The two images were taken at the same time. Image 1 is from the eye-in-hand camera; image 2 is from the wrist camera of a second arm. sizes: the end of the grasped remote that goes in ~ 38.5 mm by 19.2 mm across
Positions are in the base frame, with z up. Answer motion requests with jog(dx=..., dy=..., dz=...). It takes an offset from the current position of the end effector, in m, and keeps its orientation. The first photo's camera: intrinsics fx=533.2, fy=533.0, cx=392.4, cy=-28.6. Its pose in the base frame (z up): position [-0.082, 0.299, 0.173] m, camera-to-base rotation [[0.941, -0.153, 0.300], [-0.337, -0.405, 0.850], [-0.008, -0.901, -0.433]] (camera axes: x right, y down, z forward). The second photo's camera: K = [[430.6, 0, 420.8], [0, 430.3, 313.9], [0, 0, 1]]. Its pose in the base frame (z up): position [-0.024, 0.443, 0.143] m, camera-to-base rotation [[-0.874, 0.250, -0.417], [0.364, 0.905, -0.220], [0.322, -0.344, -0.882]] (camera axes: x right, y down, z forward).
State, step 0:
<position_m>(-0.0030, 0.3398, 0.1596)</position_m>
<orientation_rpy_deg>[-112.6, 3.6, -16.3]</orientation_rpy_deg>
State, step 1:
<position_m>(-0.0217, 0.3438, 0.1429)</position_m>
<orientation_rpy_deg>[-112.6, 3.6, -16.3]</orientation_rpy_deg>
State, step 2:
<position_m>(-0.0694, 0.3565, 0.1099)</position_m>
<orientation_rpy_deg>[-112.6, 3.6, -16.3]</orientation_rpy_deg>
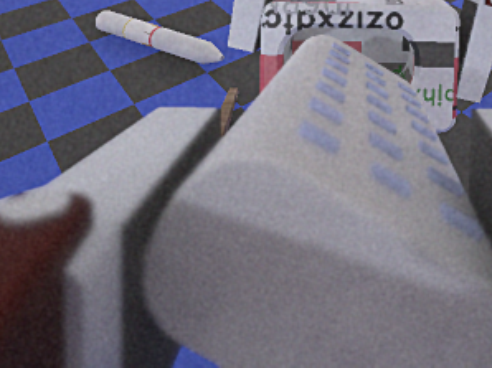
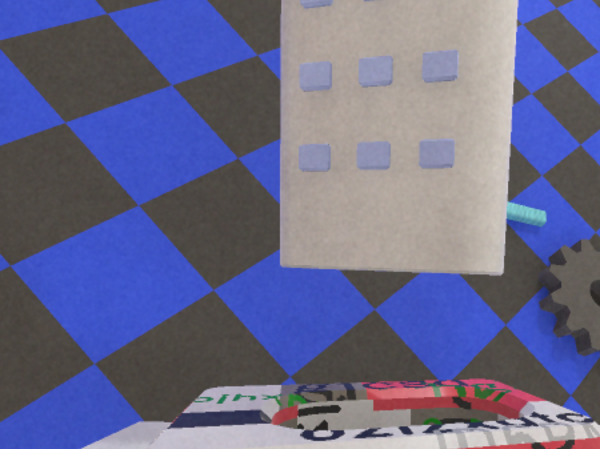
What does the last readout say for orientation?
[-112.6, 3.6, -16.3]
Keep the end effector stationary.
jog(dx=0.0000, dy=0.0000, dz=0.0000)
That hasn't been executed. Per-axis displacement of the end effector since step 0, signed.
(-0.0664, 0.0167, -0.0497)
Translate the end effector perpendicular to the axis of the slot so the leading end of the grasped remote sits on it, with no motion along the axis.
jog(dx=-0.0019, dy=0.0011, dz=0.0012)
